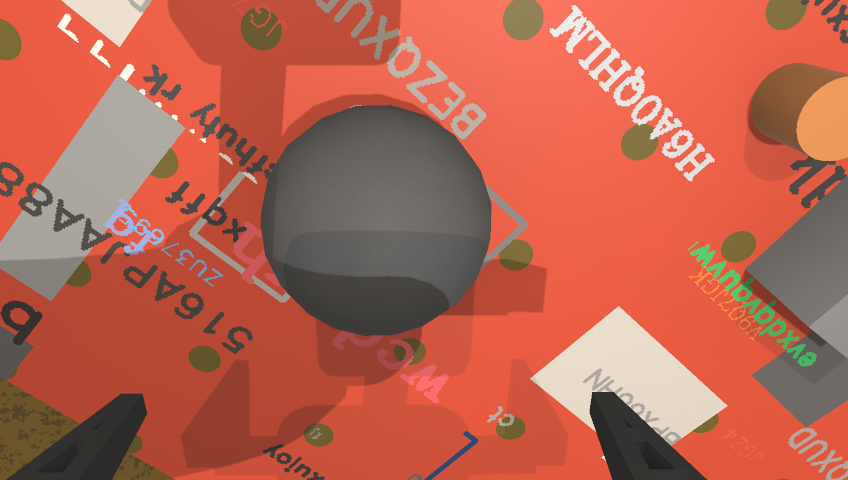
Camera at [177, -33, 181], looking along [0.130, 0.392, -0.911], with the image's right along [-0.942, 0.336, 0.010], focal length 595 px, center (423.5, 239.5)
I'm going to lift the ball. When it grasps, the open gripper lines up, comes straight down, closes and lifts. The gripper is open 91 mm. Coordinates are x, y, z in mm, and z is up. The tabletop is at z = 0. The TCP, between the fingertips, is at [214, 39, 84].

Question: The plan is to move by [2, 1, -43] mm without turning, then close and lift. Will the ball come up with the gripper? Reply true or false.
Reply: false

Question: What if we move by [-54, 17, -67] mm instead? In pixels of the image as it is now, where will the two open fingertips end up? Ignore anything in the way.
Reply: [421, 251] and [718, 251]

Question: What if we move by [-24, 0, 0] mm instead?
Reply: [253, 369] and [710, 368]
